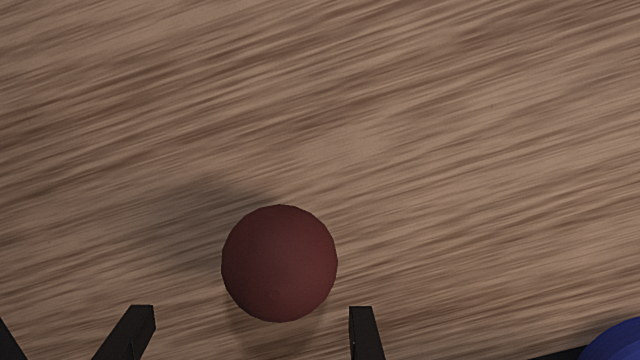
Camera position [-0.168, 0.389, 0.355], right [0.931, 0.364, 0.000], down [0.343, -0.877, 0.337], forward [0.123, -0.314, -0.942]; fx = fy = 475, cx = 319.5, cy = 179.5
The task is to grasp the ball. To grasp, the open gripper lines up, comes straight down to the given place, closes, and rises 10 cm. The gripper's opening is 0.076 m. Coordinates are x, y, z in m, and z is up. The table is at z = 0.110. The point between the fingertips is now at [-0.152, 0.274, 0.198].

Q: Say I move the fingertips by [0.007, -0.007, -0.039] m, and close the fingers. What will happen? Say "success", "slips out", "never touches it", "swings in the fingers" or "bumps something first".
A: slips out

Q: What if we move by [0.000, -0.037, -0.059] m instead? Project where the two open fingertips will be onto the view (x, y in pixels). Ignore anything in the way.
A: [173, 304] and [315, 305]

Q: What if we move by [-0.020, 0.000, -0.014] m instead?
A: [118, 280] and [301, 281]
